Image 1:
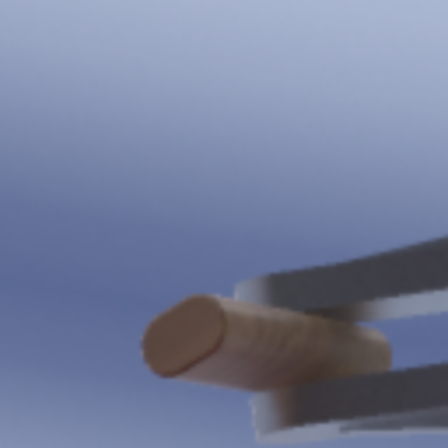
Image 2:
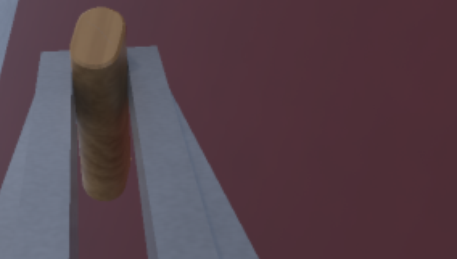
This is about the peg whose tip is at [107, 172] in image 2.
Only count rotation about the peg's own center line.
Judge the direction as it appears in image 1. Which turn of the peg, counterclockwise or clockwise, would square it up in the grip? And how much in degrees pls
Clockwise, 15.7°
